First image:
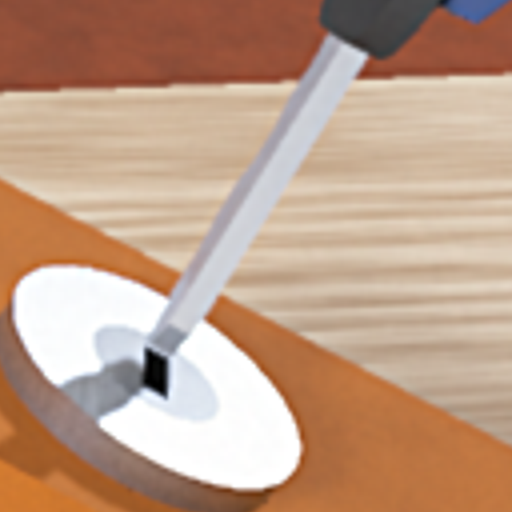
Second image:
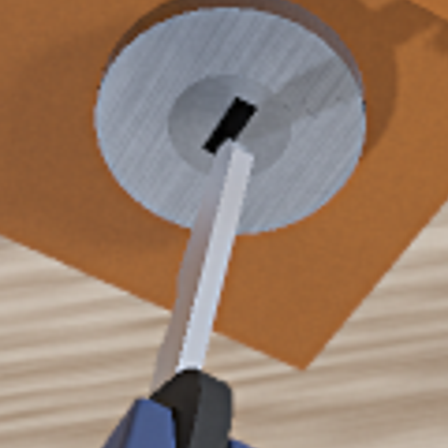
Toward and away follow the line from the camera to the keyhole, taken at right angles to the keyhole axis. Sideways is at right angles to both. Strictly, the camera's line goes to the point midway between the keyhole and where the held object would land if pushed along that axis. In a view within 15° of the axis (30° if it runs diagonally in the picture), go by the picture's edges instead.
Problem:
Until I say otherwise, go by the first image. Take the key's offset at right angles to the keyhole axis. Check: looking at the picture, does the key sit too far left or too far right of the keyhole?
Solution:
Too far left
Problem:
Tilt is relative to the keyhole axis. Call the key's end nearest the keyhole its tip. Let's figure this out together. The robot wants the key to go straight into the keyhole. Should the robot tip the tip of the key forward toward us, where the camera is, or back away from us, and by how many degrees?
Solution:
Back away from us, 17 degrees.
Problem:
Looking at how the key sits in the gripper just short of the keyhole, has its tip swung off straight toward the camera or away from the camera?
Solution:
Its tip has swung 17° toward the camera.
